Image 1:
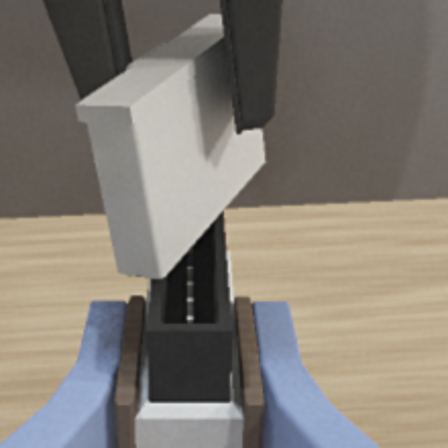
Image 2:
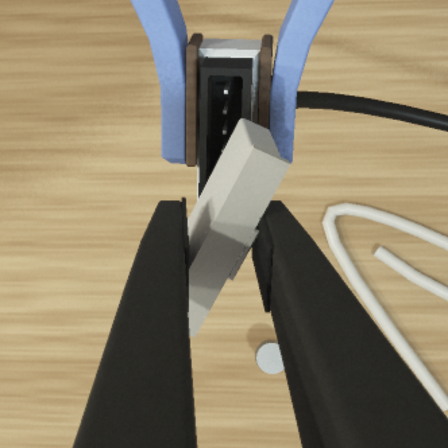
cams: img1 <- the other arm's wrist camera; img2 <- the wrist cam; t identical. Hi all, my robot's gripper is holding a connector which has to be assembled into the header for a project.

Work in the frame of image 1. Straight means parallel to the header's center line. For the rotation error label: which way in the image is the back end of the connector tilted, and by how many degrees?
Left, 8.3°
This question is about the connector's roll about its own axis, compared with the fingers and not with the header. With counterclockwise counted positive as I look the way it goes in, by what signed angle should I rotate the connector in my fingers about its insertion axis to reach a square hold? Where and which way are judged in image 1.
25.0°
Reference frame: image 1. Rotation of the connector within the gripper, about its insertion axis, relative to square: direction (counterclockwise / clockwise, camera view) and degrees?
clockwise, 25.0°
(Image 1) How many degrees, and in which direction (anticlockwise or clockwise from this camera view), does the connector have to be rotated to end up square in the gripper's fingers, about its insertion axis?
25.0°, anticlockwise
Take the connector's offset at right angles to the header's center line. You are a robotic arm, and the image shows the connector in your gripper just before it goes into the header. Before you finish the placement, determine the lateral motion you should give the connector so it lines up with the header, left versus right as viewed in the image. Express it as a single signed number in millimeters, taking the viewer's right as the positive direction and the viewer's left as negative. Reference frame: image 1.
-1.2 mm
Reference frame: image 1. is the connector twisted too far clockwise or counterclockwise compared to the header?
clockwise
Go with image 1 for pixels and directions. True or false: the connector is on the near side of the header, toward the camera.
False
